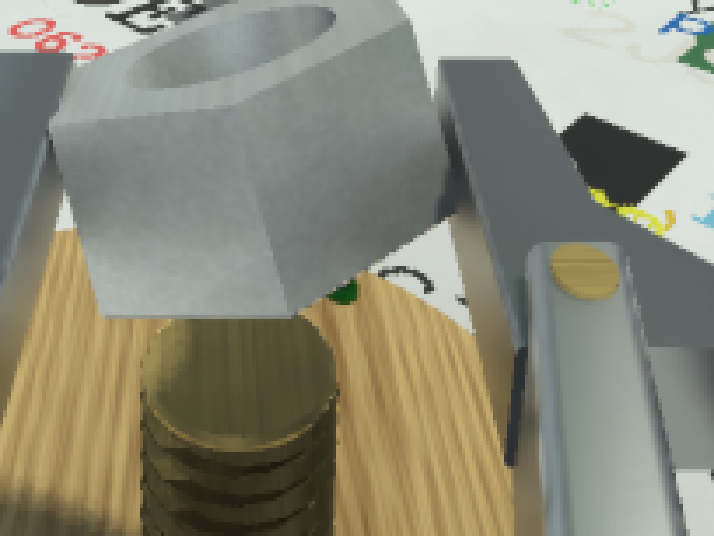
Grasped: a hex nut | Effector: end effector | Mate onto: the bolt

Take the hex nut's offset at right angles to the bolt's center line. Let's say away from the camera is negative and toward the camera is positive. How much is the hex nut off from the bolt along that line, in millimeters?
+2 mm

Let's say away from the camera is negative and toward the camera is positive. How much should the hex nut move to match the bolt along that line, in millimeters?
-2 mm

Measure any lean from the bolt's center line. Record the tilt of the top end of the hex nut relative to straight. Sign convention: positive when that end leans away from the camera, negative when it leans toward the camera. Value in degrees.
11°

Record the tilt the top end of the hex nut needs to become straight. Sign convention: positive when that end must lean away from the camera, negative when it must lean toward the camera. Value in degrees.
-11°

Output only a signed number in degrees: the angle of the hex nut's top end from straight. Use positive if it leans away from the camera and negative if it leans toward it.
11

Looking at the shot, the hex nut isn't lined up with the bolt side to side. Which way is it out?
Right

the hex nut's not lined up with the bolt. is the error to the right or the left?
to the right

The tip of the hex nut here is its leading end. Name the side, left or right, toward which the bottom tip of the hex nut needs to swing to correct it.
left

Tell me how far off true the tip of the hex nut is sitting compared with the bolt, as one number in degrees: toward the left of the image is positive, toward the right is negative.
-17°

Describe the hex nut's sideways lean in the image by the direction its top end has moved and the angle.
Left, 17°
